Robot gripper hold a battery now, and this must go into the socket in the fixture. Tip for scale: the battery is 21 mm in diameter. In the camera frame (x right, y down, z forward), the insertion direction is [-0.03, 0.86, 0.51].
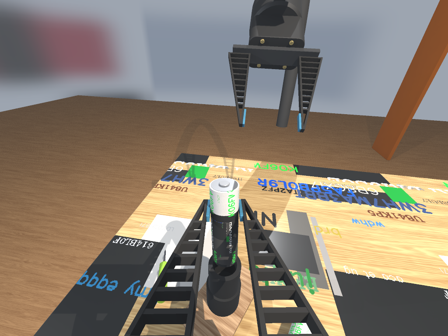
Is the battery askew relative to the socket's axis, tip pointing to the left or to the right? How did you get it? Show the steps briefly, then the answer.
Tip at [225, 256]
50 mm back along its center line: [224, 208]
If it were straight, that would be at [227, 212]
The difference has a component of 3.4 px to the left
At about 1.38 px/mm, that's 3.4 / 1.38 = 2.5 mm
Its top leans asin(2.5 / 50) = 3° that way, so its tip points to the right
So: right
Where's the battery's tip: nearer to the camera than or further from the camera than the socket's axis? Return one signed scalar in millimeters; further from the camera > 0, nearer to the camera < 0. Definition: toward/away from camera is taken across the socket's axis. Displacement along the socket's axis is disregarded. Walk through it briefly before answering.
Tip at [225, 256], socket at [224, 264]
Gap along the axis ≈ 10.5 mm
Pushed straight in, it lands at [224, 264]
Its miss has a component of 0.0 px nearer to the camera
Scale that way ≈ 1.07 px/mm
Offset = 0.0 / 1.07 = 0.0 mm
So: 0.0
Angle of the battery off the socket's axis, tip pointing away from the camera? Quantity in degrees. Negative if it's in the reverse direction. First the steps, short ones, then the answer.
Tip at [225, 256]
50 mm back along its center line: [224, 208]
If it were straight, that would be at [227, 212]
The difference has a component of 4.8 px further from the camera
At about 0.95 px/mm, that's 4.8 / 0.95 = 5.1 mm
Its top leans asin(5.1 / 50) = 6° that way, so its tip points nearer to the camera
So: -6
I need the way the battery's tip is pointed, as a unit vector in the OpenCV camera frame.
[0.01, 0.91, 0.42]
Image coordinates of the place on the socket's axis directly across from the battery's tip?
[225, 256]
